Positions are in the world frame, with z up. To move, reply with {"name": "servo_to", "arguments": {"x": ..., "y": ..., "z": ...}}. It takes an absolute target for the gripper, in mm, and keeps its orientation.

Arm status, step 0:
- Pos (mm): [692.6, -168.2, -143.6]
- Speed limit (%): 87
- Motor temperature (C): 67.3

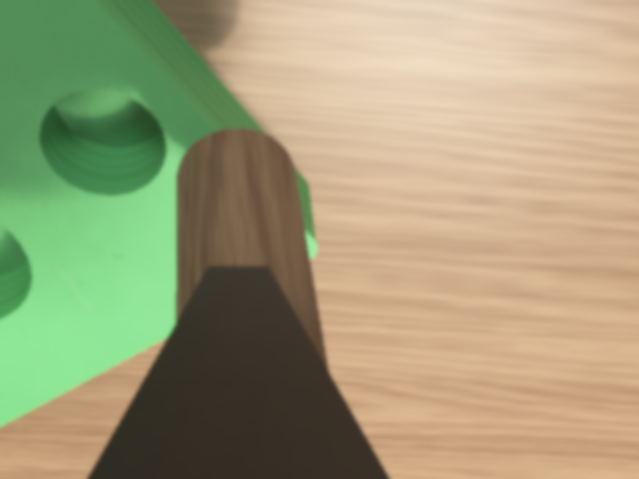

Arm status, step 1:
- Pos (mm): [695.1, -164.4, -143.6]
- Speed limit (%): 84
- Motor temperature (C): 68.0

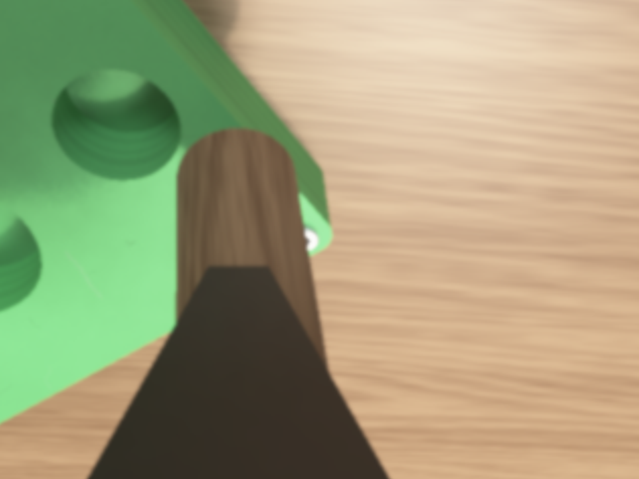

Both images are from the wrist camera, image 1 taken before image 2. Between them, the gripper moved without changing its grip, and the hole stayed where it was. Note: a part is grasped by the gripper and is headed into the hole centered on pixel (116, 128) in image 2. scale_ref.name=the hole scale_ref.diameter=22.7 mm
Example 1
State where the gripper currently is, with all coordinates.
[695.1, -164.4, -143.6]
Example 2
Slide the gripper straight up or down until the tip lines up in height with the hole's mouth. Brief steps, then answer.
Now at [695.1, -164.4, -143.6]
Move by [0.0, 0.0, -10.7]
x: 695.1 + 0.0 = 695.1
y: -164.4 + 0.0 = -164.4
z: -143.6 - 10.7 = -154.3
So: {"name": "servo_to", "arguments": {"x": 695.1, "y": -164.4, "z": -154.3}}
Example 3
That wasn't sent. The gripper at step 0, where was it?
[692.6, -168.2, -143.6]
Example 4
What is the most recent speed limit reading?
84%
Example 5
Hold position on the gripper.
{"name": "servo_to", "arguments": {"x": 695.1, "y": -164.4, "z": -143.6}}
